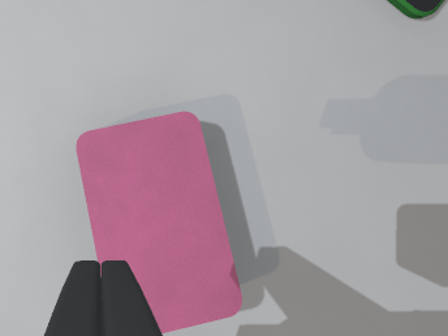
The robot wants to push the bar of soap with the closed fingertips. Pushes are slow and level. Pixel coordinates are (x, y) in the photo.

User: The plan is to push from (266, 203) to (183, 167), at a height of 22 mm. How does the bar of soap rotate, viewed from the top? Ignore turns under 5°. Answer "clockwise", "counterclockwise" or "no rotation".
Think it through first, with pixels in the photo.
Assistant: In the photo, it goes mostly left.
The center of mass is at (152, 216). Projected to the push's height, it's at (155, 219).
The push's line passes above the center of mass.
Pushing left, above the center of mass, turns it counterclockwise.
Answer: counterclockwise
